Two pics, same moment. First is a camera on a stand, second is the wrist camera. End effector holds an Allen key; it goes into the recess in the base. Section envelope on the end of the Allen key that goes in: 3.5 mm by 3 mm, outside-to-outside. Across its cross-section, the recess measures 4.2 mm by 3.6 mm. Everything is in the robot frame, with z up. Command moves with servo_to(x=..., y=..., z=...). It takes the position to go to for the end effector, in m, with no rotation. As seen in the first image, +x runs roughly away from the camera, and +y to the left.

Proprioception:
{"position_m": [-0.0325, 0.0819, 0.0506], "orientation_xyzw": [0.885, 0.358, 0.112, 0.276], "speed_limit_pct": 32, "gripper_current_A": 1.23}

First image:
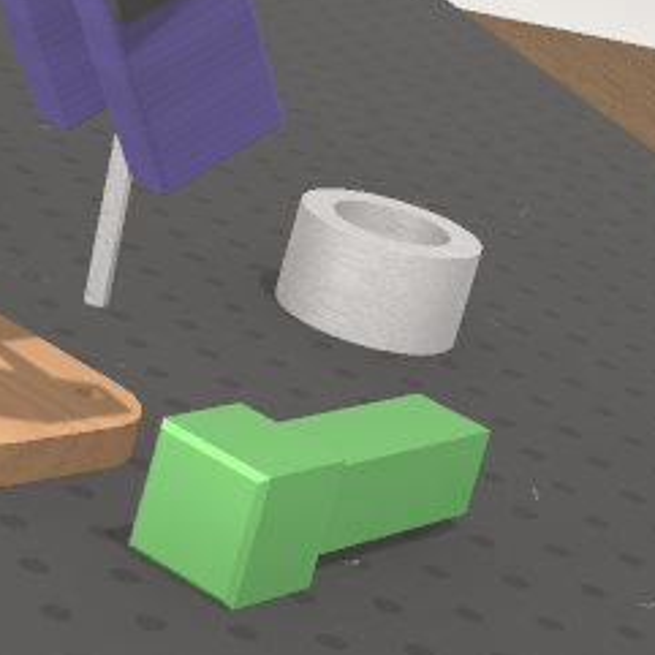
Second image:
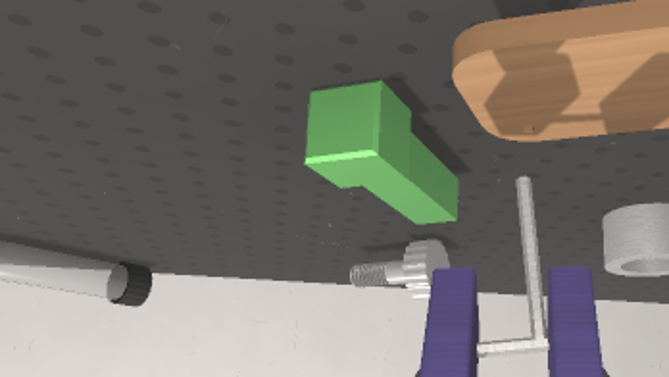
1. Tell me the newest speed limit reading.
32%
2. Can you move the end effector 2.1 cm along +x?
servo_to(x=-0.0115, y=0.0819, z=0.0506)
